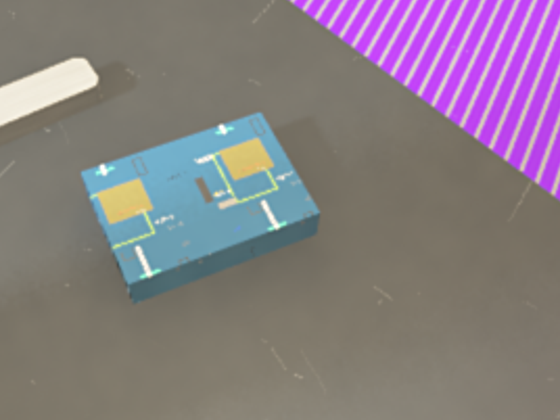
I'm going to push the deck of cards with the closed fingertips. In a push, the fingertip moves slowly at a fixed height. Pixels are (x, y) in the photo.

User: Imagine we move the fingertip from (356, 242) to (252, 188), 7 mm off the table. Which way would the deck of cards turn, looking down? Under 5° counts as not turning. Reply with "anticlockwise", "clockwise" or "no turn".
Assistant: anticlockwise
